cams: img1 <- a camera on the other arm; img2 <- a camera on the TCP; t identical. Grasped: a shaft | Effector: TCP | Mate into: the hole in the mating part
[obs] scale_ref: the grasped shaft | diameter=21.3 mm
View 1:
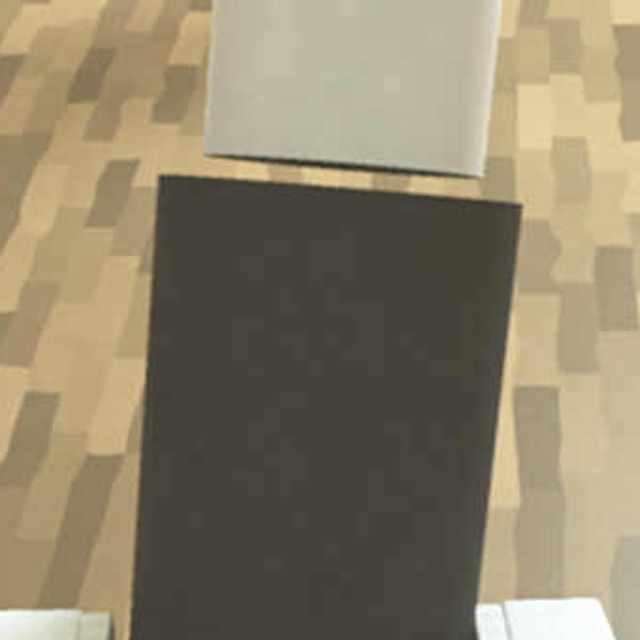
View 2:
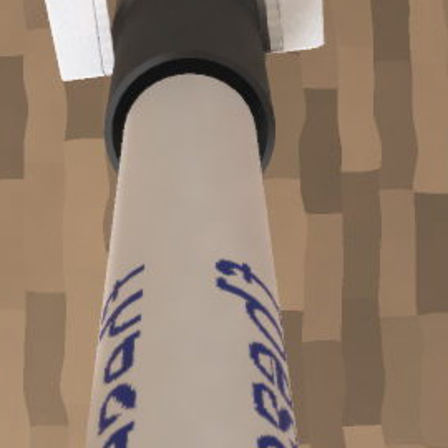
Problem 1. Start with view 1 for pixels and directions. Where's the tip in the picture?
(341, 166)

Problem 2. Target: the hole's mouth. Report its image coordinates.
(339, 189)

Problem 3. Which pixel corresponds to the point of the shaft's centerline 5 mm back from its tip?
(348, 99)

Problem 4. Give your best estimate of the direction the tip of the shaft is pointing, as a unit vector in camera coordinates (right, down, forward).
[-0.08, 0.98, 0.19]

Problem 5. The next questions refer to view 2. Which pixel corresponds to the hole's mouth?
(189, 134)

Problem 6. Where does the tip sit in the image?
(189, 138)

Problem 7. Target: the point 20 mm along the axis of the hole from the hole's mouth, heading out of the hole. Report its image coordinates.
(190, 184)

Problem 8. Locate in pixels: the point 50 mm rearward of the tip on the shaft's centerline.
(190, 287)

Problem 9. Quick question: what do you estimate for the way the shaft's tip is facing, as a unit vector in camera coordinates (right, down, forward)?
[-0.01, -0.51, 0.86]

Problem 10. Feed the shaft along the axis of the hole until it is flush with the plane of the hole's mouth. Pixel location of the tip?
(189, 134)

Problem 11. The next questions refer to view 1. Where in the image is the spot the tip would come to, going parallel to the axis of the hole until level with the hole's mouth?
(339, 189)
